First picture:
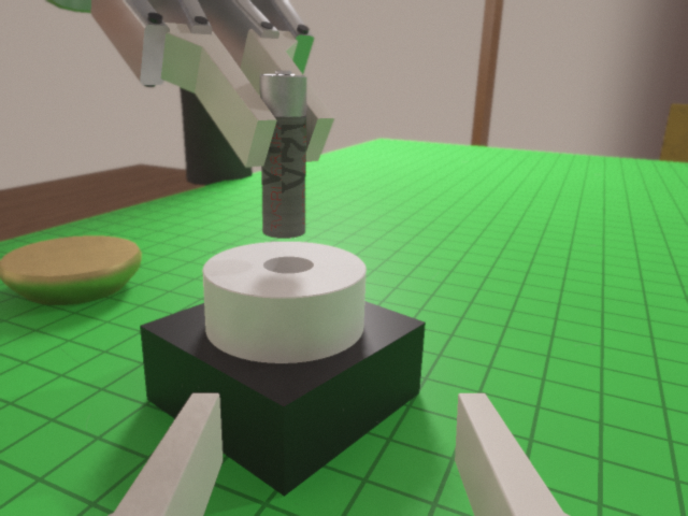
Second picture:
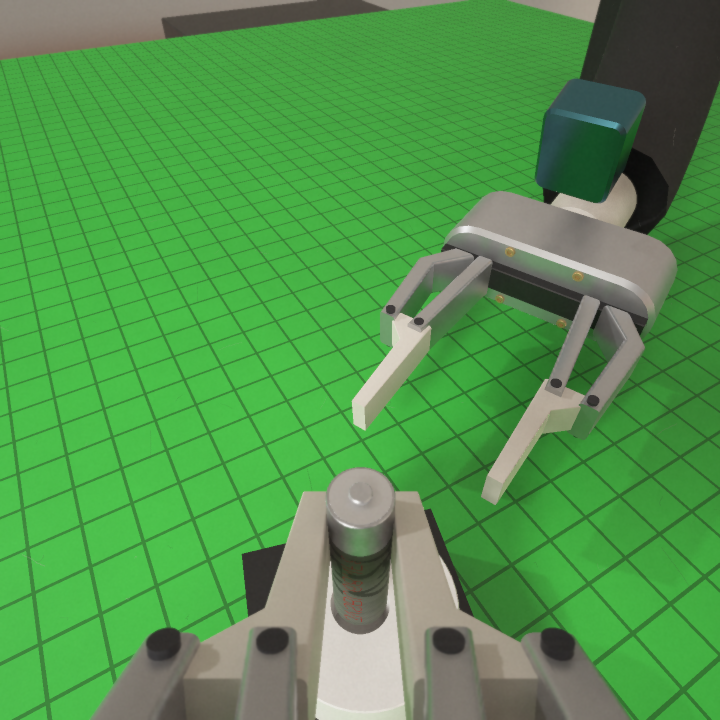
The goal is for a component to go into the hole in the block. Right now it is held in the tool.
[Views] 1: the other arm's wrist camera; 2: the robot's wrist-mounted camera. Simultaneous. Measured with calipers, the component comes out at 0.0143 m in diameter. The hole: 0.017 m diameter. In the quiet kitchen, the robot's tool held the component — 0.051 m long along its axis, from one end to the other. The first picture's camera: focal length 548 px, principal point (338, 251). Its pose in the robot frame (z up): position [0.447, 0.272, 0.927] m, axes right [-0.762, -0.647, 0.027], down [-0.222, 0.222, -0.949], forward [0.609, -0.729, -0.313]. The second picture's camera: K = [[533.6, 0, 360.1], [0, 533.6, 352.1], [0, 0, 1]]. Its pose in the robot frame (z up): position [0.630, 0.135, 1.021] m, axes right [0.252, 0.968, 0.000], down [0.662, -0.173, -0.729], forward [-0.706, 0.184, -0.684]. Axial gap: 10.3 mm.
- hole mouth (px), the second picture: (360, 602)
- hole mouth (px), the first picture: (288, 264)
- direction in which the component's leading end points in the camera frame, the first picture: [-0.03, 0.95, 0.31]
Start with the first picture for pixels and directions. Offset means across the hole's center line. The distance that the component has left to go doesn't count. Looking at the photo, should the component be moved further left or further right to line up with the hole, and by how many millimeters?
Further right, 1.5 mm
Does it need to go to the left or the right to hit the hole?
right
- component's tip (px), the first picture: (284, 233)
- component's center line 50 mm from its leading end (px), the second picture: (360, 495)
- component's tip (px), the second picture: (360, 597)
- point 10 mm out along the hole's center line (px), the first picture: (288, 235)
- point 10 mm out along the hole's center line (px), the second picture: (360, 587)
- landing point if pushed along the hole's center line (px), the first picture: (284, 262)
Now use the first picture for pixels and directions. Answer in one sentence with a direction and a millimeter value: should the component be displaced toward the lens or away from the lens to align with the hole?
It should be displaced 2.4 mm toward the lens.
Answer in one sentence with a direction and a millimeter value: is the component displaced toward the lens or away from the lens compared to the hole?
It is displaced 2.4 mm away from the lens.
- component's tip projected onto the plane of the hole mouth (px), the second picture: (360, 612)
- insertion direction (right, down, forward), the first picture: [-0.03, 0.95, 0.31]
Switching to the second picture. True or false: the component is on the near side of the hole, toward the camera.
True
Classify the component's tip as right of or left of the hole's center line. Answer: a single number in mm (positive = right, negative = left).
0.1
